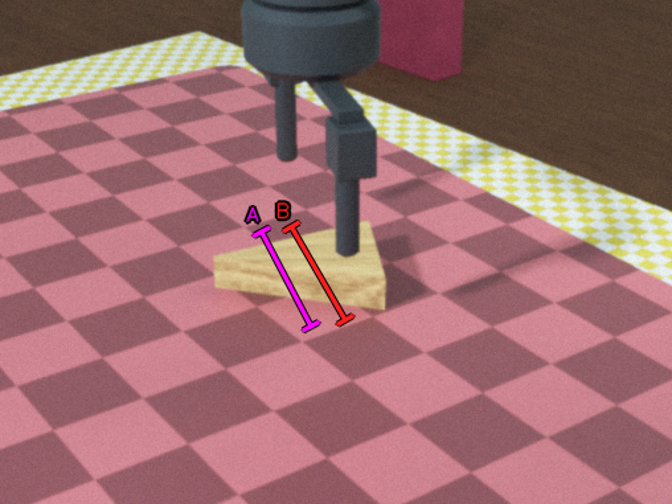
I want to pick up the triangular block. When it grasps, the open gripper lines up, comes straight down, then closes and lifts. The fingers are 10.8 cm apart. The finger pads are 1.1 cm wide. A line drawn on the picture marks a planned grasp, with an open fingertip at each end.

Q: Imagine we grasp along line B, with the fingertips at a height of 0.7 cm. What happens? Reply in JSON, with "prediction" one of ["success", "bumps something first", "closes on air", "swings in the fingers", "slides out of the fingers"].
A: {"prediction": "success"}
